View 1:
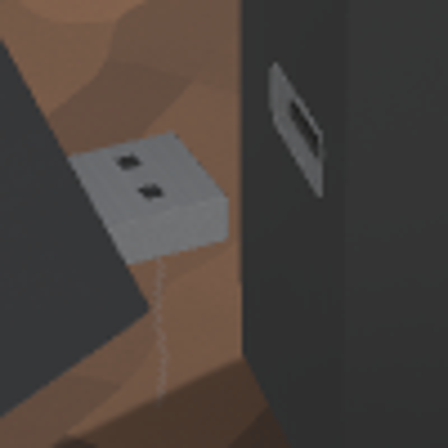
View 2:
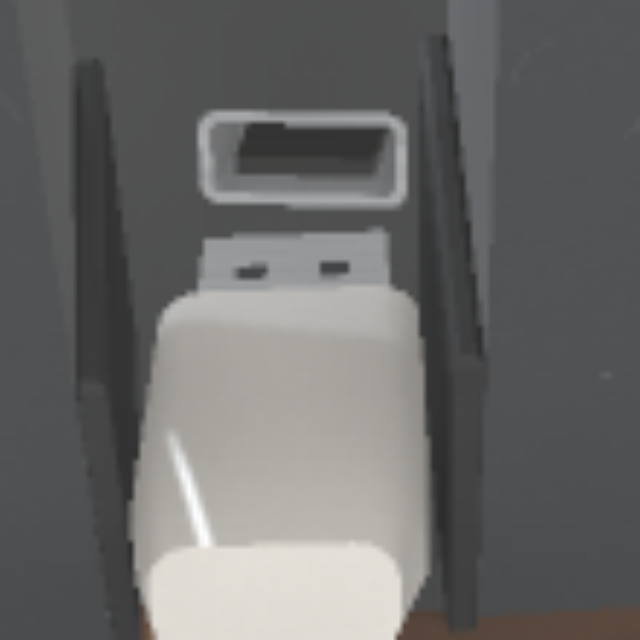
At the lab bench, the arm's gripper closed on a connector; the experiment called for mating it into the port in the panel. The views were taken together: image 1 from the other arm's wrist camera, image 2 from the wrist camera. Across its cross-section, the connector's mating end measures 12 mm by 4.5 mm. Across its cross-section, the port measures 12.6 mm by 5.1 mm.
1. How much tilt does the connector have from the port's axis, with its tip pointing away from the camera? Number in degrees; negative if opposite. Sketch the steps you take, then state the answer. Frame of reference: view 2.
Tip at [296, 264]
30 mm back along its center line: [282, 491]
If it were straight, that would be at [222, 490]
The difference has a component of 16.3 px closer to the camera
At about 14.98 px/mm, that's 16.3 / 14.98 = 1.1 mm
Its tail end leans asin(1.1 / 30) = 2° that way, so its tip points farther from the camera
Answer: 2

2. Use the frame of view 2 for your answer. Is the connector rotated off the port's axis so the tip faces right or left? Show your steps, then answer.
Tip at [296, 264]
30 mm back along its center line: [282, 491]
If it were straight, that would be at [222, 490]
The difference has a component of 56.4 px right
At about 17.47 px/mm, that's 56.4 / 17.47 = 3.2 mm
Its tail end leans asin(3.2 / 30) = 6° that way, so its tip points left
Answer: Left

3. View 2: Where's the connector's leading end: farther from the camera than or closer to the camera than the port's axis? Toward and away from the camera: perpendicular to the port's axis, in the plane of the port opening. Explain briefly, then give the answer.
View 2: tip at [296, 264], port at [302, 159]
View 1: tip at [201, 184], port at [297, 128]
Let g be the gap along the axis, d the offset away from view 2's camera, and s the offset to the right in view 2
s ≈ 1.9 mm
In view 2 it looks 6.5 mm out along the axis: 0.42 g + 0.91 d - 0.01 s = 6.5
In view 1 it looks 9.1 mm out along the axis: 0.96 g + 0.21 d - 0.17 s = 9.1
Solving: g = 9.2 mm, d = 2.9 mm
Answer: Farther
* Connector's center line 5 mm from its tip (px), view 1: [148, 197]
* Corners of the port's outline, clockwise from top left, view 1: [275, 67], [320, 140], [320, 191], [275, 117]
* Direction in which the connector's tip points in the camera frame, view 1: [0.91, -0.17, 0.38]
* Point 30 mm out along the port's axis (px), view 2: [232, 363]
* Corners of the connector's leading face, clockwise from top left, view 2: [203, 236], [387, 228], [389, 291], [208, 298]
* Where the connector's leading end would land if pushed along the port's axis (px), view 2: [315, 206]
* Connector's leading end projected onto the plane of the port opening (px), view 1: [300, 166]

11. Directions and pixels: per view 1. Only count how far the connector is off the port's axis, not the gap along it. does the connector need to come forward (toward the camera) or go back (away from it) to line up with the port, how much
forward, 1.3 mm
